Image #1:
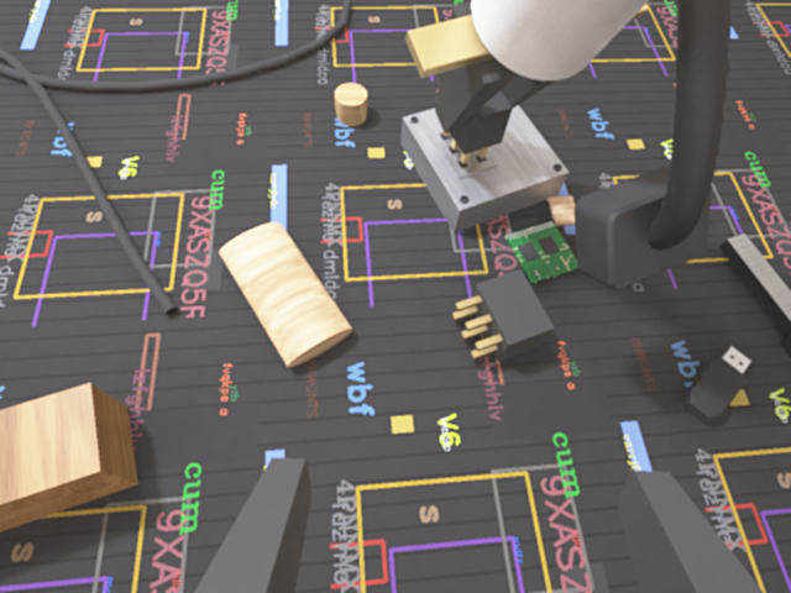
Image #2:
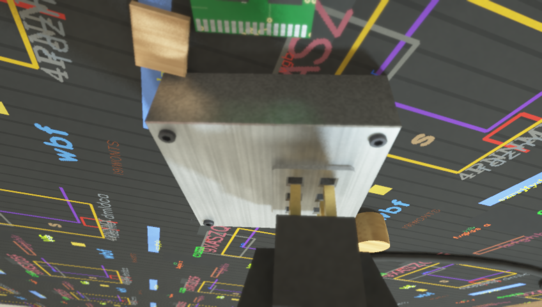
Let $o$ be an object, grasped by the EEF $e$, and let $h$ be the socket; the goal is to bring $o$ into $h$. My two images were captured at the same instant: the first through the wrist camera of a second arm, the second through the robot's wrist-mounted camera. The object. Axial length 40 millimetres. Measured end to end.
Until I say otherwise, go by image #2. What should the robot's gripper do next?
It's lined up and straight, so guide it straight in.
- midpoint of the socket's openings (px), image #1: (463, 146)
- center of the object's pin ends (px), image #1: (463, 144)
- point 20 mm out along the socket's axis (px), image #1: (468, 121)
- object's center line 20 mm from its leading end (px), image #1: (469, 118)
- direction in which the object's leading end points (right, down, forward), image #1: [-0.05, 0.46, 0.89]
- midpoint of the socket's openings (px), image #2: (308, 197)
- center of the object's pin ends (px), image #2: (309, 202)
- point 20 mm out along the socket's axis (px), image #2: (310, 247)
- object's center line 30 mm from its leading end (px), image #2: (311, 283)
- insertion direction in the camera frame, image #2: [0.04, -0.81, 0.59]
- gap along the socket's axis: 2 mm
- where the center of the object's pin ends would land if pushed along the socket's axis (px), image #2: (308, 197)
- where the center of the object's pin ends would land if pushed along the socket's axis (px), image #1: (463, 146)
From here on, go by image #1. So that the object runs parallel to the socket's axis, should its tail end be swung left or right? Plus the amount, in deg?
0°
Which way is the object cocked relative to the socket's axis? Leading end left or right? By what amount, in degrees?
0°
